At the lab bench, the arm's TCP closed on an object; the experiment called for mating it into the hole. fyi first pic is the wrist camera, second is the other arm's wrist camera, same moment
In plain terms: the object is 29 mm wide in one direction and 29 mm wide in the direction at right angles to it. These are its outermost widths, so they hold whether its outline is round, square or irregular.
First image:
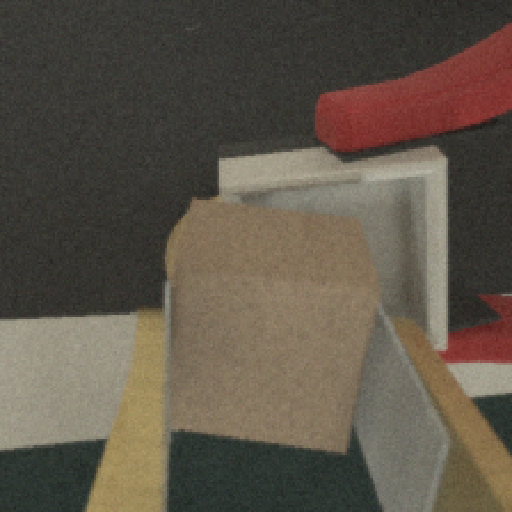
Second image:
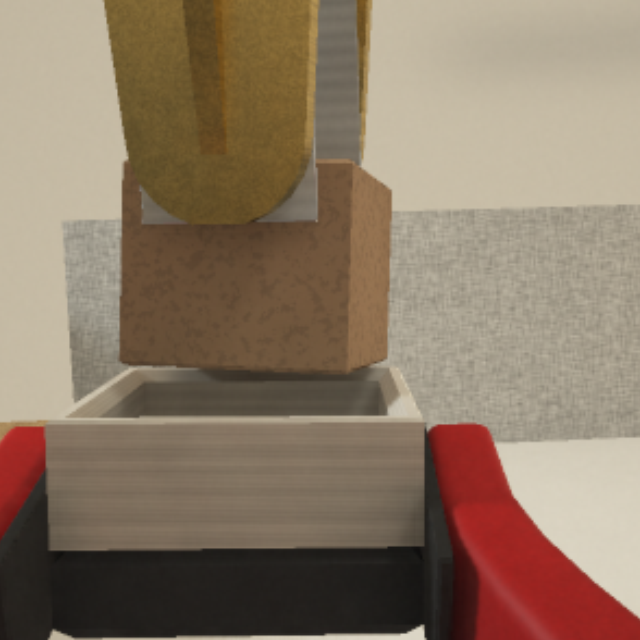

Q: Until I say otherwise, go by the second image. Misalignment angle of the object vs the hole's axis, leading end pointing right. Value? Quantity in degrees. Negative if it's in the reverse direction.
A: -2

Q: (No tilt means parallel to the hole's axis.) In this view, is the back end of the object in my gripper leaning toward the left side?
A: No

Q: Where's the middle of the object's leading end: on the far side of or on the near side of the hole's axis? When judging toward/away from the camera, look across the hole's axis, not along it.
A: far side

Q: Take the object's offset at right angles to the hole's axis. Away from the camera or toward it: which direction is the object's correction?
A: Toward the camera.

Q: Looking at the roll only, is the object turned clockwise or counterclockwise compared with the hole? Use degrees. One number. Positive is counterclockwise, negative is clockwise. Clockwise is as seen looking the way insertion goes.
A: -13

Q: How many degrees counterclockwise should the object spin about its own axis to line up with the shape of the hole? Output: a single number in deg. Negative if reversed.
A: 13

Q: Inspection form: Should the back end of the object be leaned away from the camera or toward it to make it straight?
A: The back end should be leaned 4° toward the camera.

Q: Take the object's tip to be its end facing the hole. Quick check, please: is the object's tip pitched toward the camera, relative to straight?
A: Yes

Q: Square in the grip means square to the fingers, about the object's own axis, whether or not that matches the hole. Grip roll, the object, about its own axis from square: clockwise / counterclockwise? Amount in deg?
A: clockwise, 1°
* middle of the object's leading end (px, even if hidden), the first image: (265, 280)
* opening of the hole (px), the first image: (338, 271)
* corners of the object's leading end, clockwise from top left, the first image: (195, 200), (355, 219), (330, 355), (183, 335)
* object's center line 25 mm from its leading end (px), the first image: (263, 361)
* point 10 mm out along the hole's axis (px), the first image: (348, 300)
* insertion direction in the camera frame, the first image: [0.05, -0.37, 0.93]
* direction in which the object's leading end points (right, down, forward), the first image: [0.12, -0.35, 0.93]
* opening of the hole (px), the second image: (251, 389)
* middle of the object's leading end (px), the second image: (264, 363)
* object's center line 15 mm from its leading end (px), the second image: (267, 253)
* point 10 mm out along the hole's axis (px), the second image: (250, 308)
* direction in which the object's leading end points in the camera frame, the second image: [-0.03, 1.00, 0.04]
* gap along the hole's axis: 1.4 mm
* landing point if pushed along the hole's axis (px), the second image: (264, 373)
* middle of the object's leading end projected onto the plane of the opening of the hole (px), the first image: (264, 276)
